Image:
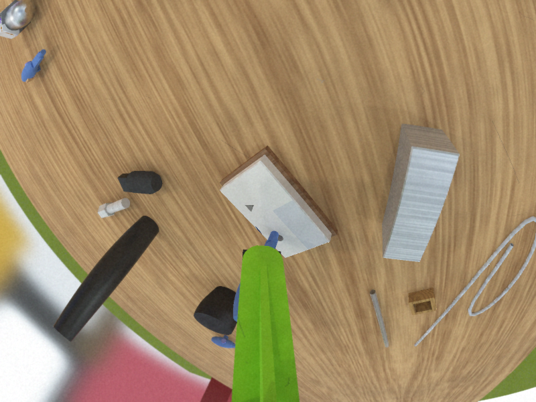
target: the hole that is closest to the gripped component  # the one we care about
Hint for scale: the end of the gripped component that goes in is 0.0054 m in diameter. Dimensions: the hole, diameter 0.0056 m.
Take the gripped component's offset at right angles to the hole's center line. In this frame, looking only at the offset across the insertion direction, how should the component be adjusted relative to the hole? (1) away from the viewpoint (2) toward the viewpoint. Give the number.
1

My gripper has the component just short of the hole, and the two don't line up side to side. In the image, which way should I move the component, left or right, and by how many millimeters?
Right, 3.4 mm
